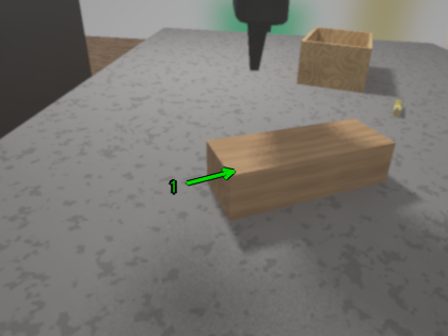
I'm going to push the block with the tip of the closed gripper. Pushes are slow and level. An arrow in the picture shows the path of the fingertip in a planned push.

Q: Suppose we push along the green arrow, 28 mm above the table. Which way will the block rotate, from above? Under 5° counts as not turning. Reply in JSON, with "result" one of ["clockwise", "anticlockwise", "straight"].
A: {"result": "straight"}

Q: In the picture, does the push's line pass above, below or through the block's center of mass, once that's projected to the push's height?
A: Through it

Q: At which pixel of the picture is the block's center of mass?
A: [301, 162]

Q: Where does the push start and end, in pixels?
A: From [187, 183] to [232, 171]
